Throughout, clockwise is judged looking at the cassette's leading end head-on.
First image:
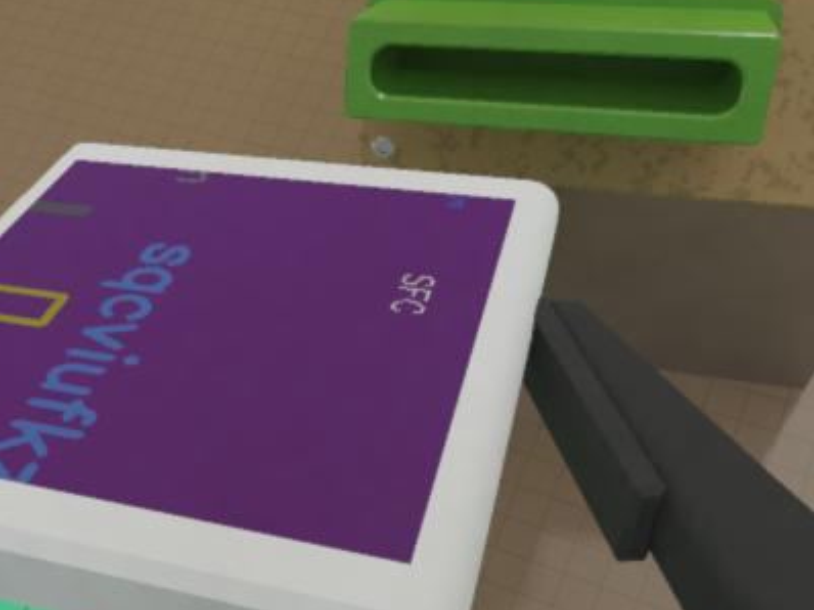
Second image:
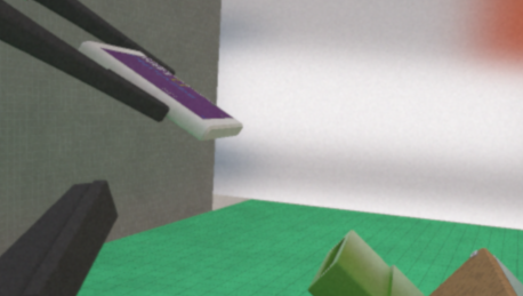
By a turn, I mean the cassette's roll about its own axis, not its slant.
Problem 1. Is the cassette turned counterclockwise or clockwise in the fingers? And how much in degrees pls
3° clockwise

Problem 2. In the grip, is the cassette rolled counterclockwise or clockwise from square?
Clockwise
